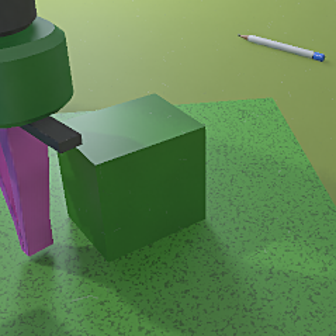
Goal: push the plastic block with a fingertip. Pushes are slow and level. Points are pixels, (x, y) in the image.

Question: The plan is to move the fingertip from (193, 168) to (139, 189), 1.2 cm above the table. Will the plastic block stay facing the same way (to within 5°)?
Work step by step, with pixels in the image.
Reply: In the image, it goes mostly left.
The center of mass is at (132, 173). Projected to the push's height, it's at (135, 202).
The push's line passes above the center of mass.
Pushing left, above the center of mass, turns it counterclockwise.
Answer: No
